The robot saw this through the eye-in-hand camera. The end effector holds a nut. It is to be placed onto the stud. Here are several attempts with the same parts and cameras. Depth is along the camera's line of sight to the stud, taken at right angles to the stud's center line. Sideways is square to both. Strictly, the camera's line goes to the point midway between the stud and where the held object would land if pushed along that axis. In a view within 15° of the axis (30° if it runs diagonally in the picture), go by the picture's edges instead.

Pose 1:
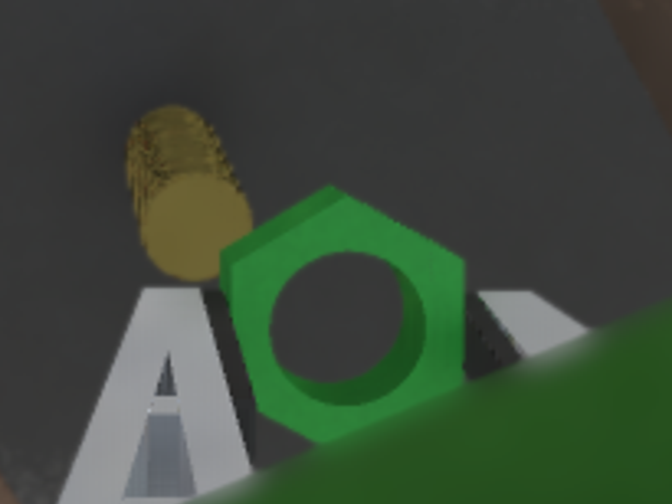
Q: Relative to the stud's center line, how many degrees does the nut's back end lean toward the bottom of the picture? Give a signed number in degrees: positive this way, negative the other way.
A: -6
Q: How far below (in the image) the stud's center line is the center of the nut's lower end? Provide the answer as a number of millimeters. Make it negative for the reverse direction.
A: 0
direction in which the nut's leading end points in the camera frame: [-0.02, -0.13, 0.99]

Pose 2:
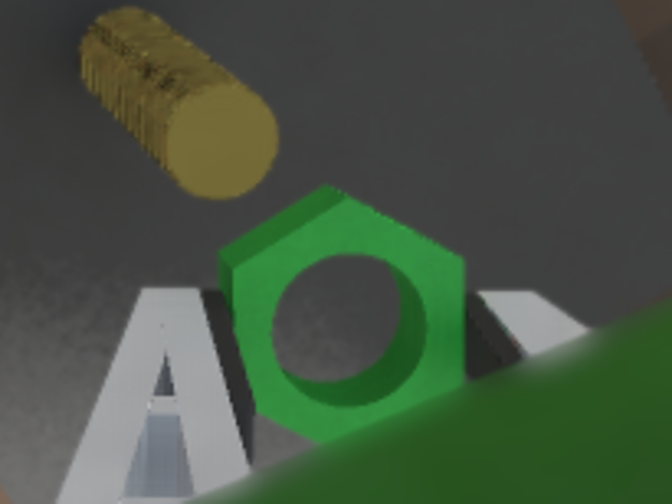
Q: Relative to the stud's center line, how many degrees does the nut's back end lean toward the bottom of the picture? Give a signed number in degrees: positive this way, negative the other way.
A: -8
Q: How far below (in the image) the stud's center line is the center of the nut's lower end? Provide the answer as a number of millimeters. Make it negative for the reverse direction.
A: 8
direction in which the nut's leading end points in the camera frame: [-0.05, -0.15, 0.99]

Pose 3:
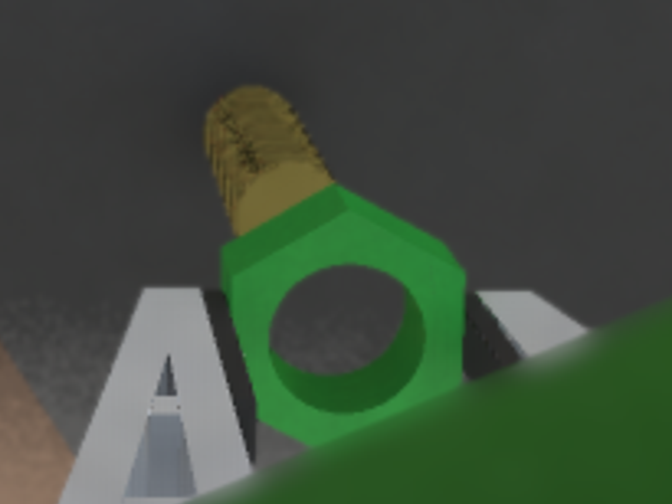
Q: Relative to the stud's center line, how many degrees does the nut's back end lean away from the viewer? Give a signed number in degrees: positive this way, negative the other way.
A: 0
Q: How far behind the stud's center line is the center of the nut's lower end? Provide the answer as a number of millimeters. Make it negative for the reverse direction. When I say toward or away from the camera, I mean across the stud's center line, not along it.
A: 0
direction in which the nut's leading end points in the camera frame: [0.00, -0.26, 0.97]

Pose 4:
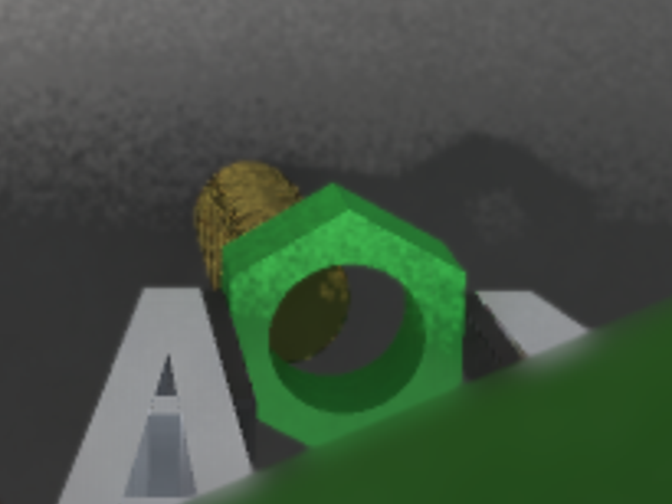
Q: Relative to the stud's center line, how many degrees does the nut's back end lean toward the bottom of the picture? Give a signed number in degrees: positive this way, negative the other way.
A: 4
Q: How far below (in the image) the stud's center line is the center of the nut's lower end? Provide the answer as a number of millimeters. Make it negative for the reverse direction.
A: 0
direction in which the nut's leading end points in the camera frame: [0.00, -0.26, 0.97]

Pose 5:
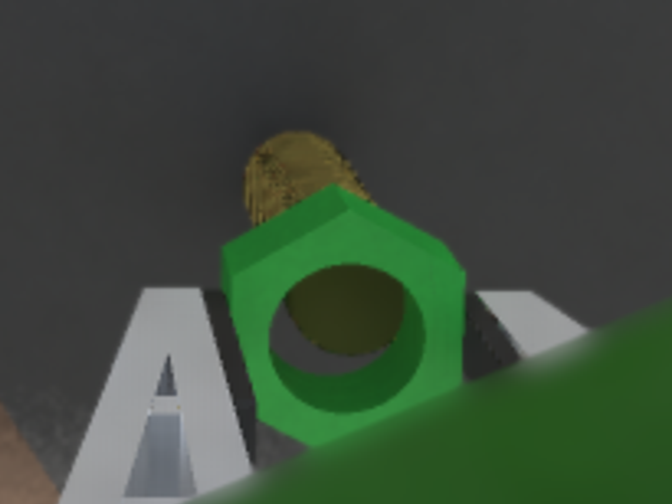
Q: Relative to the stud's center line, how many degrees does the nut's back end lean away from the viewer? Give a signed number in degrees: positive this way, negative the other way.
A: 0
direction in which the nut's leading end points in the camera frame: [0.00, -0.26, 0.97]
